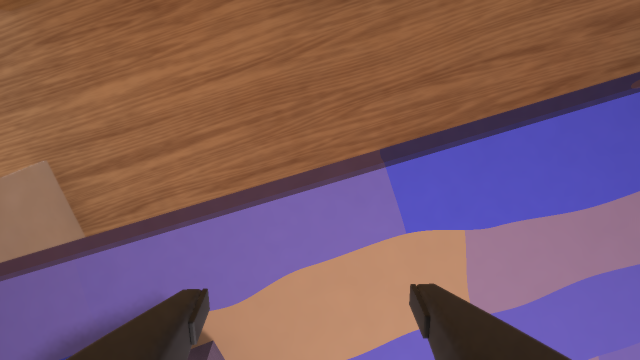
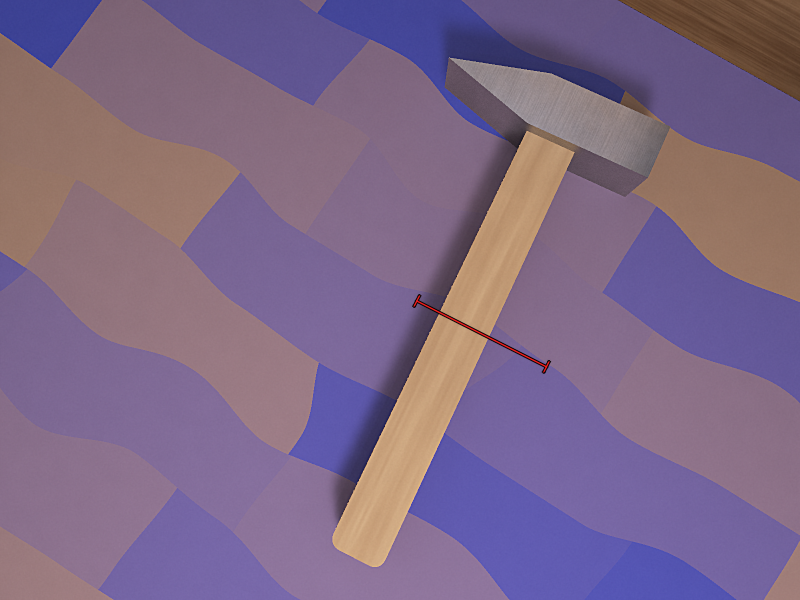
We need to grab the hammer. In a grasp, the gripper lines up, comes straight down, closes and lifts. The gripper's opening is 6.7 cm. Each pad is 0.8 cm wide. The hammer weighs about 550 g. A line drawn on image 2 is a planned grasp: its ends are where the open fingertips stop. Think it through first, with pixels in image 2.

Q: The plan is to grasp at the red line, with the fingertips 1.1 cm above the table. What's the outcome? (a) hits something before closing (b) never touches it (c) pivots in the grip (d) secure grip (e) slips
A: Open fingertips: (416, 300) and (546, 366)
Way in: clear.
The fingers overlap it by 1.0 cm from their tips.
Width at the pads: 2.5 cm
Once gripped, the pads press on it about 5° from head-on.
Weight: about 550 g
Center of mass: (553, 150), 9.5 cm horizontally from the middle of where it's gripped
That's more twist than the pads can resist.
Answer: c
